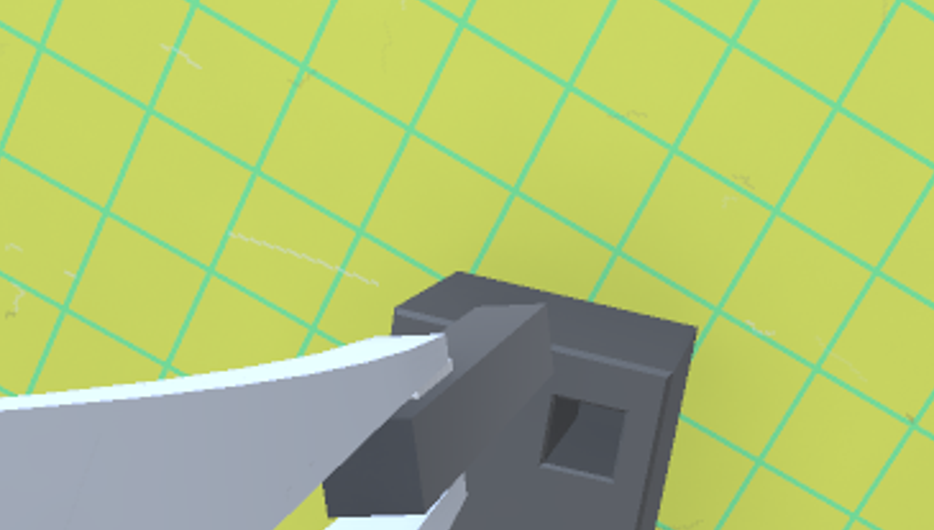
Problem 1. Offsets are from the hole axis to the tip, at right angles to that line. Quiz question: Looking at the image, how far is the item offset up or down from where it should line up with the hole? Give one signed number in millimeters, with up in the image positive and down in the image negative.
+19.0 mm

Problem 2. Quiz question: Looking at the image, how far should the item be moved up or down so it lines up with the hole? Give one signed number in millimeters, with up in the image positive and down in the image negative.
-19.0 mm

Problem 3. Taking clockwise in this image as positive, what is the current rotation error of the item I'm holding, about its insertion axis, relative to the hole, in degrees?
-16°

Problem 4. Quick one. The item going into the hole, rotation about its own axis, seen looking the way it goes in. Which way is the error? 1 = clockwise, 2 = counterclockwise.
2

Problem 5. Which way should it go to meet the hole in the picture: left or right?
Right
